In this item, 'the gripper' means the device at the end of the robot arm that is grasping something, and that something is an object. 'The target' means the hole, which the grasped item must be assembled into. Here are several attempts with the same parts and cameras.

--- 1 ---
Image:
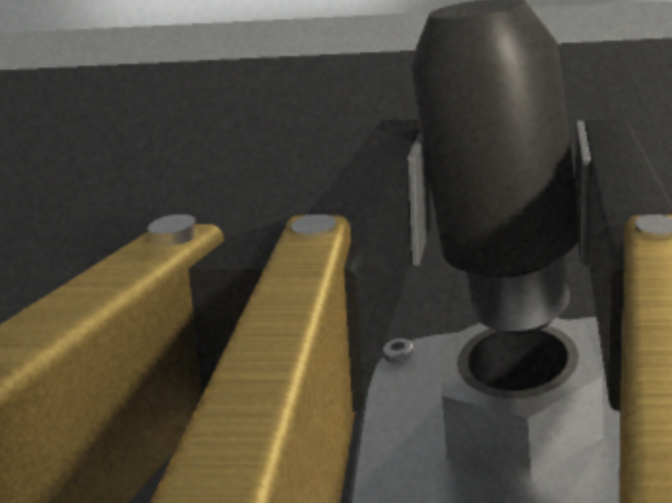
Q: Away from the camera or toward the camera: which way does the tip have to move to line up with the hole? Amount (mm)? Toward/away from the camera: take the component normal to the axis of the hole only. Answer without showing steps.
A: Toward, 2.3 mm

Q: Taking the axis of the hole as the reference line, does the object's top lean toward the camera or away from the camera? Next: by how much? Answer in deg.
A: 0 deg

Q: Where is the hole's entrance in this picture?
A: (518, 357)

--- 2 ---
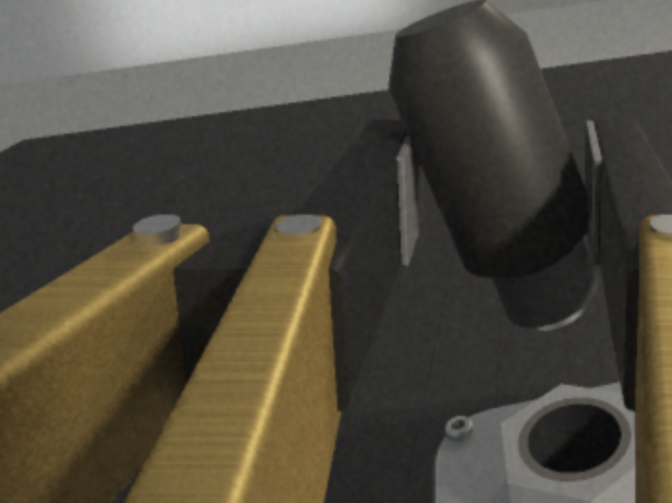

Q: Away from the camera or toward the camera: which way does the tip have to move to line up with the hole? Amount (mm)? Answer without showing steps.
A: Away, 2.1 mm

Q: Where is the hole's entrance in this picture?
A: (574, 436)

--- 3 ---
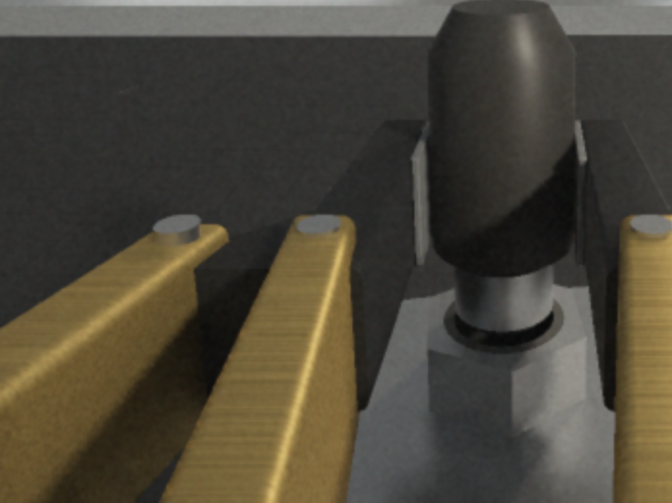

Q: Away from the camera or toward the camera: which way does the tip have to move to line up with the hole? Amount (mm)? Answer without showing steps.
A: 0.0 mm

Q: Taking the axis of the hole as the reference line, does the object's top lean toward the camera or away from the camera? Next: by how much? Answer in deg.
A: 0 deg

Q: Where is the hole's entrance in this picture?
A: (504, 316)

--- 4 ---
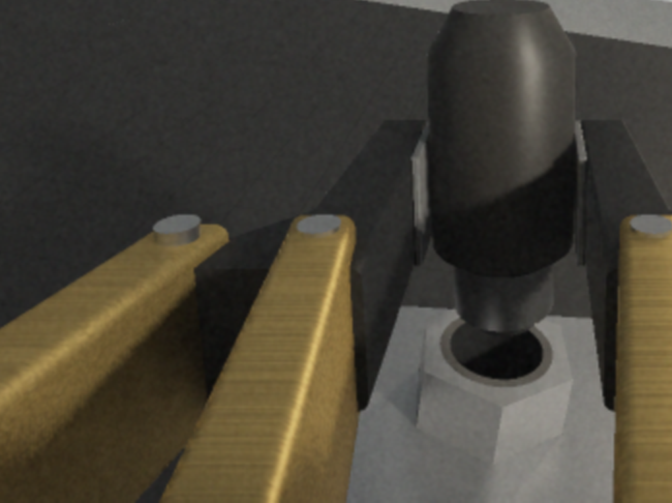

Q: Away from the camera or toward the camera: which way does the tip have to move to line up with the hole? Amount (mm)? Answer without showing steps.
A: Away, 5.1 mm

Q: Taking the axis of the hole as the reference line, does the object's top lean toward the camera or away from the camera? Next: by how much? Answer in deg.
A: Away, 2 deg

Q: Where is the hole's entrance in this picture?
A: (496, 347)

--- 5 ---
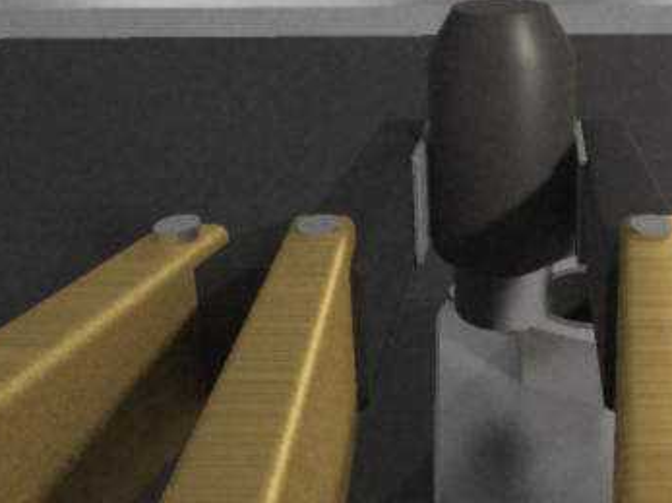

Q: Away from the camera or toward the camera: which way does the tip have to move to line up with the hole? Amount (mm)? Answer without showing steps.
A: Away, 8.2 mm

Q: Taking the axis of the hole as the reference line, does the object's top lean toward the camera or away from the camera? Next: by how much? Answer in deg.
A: 0 deg

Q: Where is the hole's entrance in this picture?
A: (587, 296)

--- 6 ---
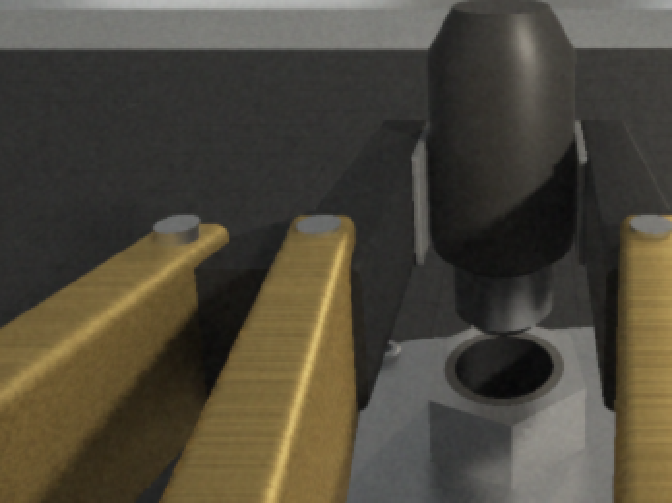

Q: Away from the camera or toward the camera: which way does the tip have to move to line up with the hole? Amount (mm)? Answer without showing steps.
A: 0.0 mm

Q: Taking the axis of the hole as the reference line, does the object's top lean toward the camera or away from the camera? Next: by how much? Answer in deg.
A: 0 deg

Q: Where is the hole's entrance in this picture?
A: (504, 365)

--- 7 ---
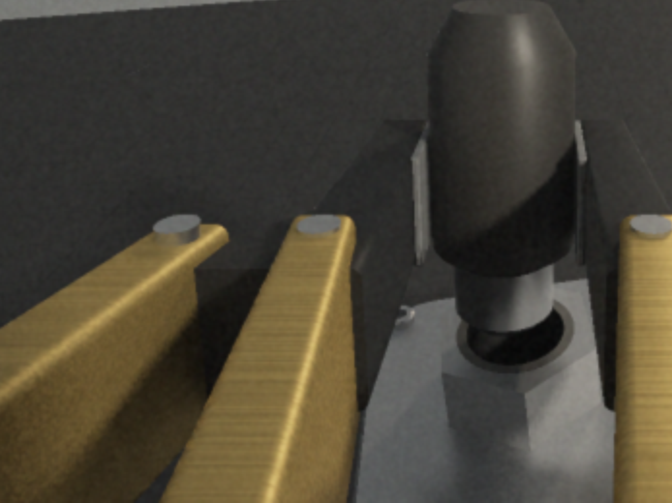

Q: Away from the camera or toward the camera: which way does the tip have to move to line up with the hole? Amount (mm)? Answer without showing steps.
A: Away, 0.6 mm

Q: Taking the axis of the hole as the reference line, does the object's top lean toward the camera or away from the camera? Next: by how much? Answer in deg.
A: Away, 5 deg

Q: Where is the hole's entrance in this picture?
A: (515, 329)

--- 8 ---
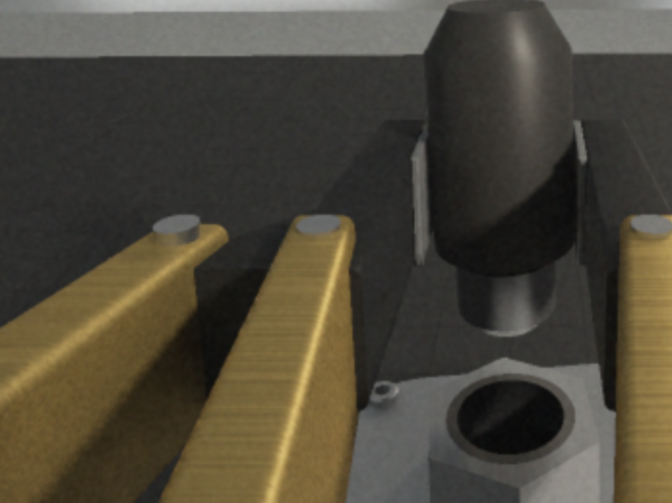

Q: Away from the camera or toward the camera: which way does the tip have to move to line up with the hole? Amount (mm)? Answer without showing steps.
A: Toward, 10.7 mm

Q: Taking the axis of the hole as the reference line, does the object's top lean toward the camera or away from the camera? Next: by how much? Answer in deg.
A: Away, 1 deg

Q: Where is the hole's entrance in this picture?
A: (510, 415)
